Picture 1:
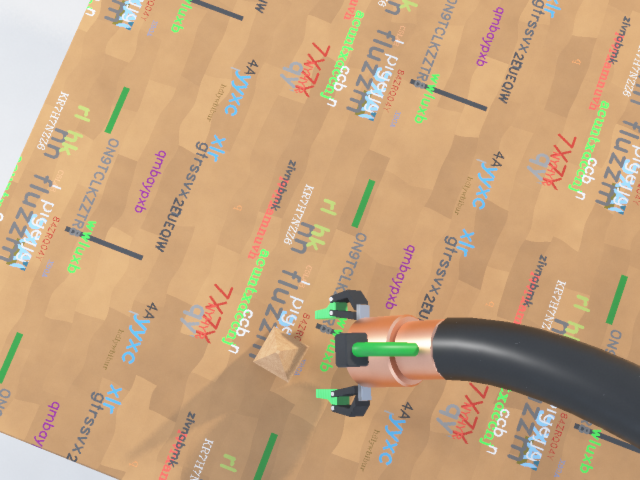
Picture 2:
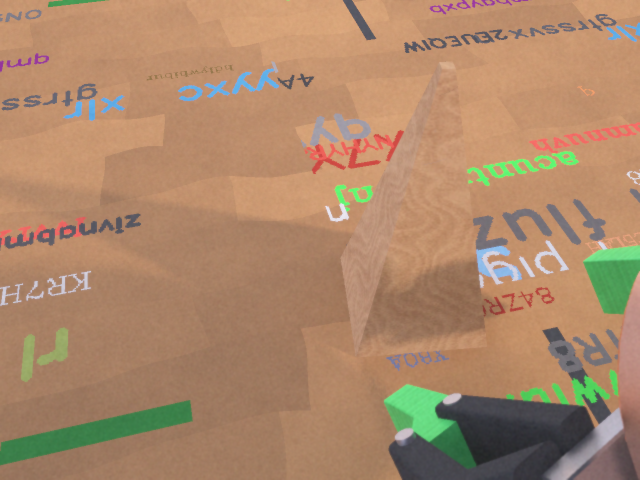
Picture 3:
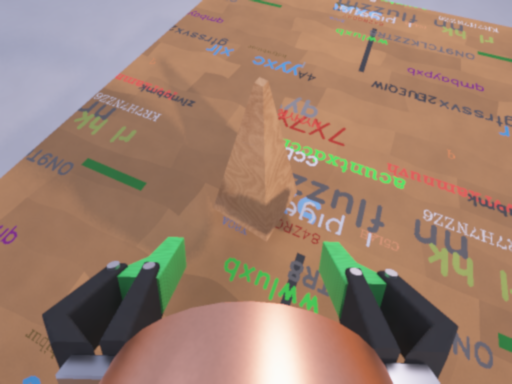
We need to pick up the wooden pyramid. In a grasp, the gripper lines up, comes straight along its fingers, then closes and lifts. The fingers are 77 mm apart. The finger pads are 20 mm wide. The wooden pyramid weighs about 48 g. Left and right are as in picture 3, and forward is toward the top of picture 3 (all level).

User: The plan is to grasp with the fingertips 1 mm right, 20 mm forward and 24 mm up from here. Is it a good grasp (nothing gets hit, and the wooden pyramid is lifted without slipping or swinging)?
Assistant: No
